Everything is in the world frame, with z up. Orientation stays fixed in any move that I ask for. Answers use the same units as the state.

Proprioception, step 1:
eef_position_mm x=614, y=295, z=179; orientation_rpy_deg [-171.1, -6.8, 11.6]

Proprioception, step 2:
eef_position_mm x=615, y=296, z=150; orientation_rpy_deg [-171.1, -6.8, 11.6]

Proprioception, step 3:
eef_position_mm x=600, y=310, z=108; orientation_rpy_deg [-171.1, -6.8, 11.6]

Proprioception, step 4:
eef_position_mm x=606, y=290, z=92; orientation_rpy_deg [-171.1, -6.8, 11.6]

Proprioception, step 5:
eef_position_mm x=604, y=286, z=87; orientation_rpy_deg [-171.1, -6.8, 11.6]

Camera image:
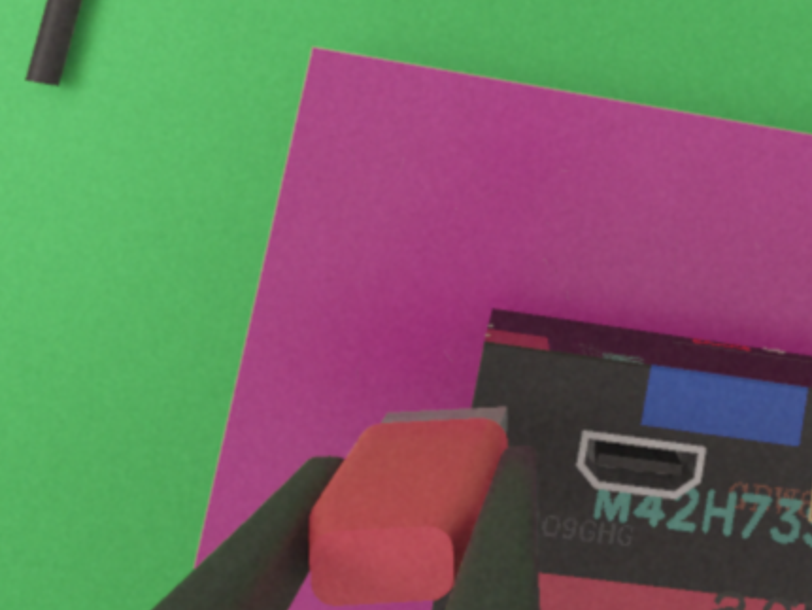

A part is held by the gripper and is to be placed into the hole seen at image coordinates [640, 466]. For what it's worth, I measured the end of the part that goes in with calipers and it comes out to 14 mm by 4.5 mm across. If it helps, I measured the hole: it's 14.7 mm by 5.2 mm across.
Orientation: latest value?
[-171.1, -6.8, 11.6]
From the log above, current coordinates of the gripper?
x=604, y=286, z=87
